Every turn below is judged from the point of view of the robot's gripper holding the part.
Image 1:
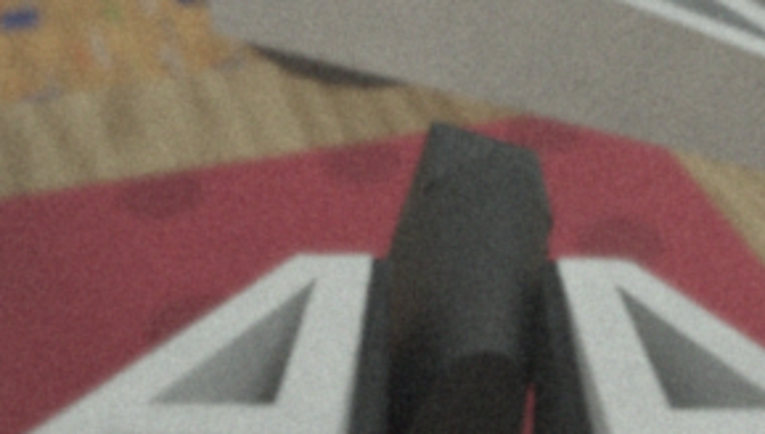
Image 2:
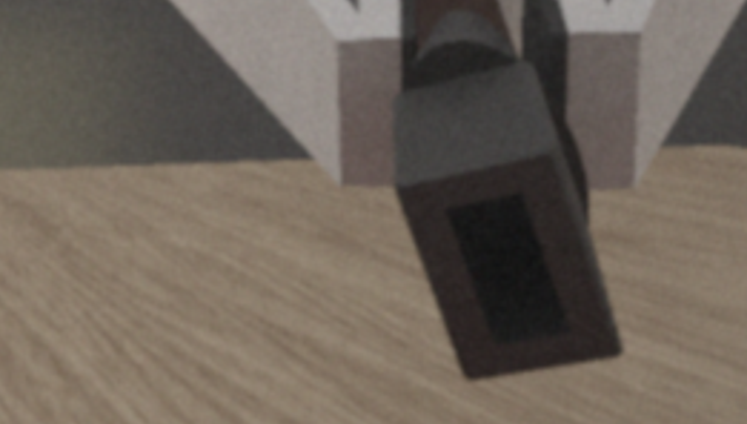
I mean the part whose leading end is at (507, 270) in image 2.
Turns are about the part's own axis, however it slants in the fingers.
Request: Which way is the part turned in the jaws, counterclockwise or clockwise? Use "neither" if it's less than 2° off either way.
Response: clockwise
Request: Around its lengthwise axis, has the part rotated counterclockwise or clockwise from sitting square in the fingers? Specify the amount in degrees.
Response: clockwise, 16°
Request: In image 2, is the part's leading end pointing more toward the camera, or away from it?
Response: toward
